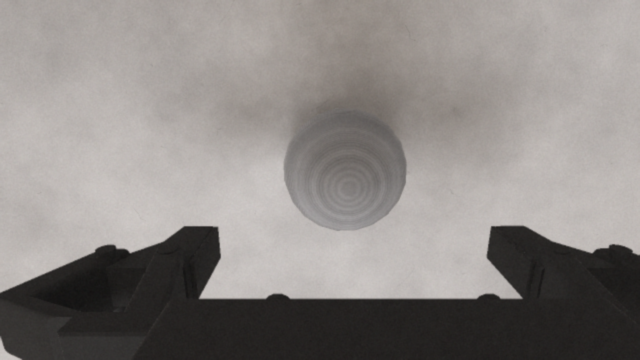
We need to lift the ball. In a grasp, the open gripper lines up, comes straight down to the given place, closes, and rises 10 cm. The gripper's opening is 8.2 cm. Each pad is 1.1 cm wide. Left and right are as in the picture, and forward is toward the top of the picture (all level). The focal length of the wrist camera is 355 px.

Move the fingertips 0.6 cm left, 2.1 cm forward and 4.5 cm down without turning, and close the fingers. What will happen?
It slips out of the fingers as they lift.
